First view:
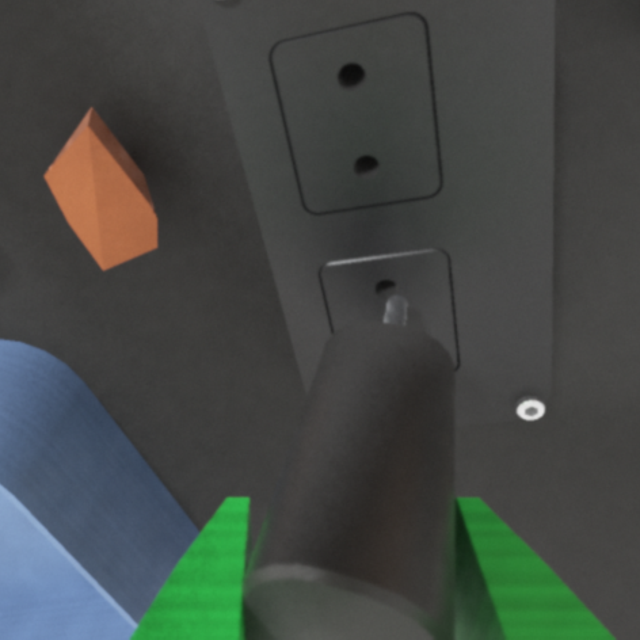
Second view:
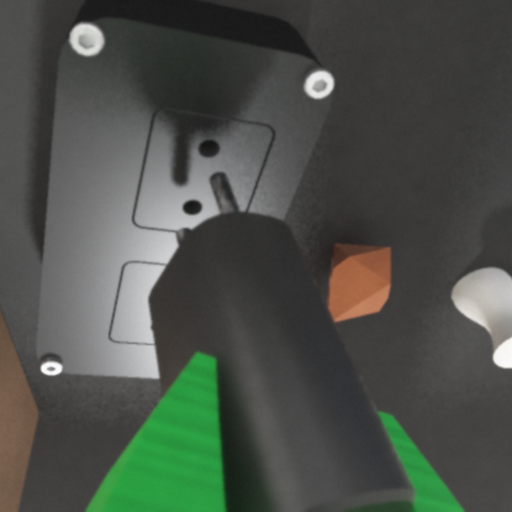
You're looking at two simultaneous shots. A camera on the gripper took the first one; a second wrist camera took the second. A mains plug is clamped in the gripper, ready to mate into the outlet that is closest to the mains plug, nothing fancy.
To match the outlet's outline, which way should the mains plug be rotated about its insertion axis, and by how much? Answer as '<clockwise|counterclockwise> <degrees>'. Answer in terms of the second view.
counterclockwise 13
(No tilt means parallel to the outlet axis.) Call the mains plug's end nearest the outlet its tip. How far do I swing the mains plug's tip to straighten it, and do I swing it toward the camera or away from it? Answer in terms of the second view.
6°, away from the camera
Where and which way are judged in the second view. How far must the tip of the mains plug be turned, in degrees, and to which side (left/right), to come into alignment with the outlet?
8 degrees, right
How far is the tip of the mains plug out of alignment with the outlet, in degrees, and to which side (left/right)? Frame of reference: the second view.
8 degrees, left
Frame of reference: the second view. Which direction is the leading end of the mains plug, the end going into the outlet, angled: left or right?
left
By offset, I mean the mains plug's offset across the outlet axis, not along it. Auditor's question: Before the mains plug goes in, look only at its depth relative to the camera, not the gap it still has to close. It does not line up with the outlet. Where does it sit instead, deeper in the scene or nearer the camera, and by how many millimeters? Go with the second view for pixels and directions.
Deeper in the scene, 2 mm
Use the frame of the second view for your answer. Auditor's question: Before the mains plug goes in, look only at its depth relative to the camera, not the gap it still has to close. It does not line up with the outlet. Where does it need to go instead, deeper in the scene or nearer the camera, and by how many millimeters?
Nearer the camera, 2 mm
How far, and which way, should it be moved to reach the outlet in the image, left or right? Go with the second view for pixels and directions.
1 mm right
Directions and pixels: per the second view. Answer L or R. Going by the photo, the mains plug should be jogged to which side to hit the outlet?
R
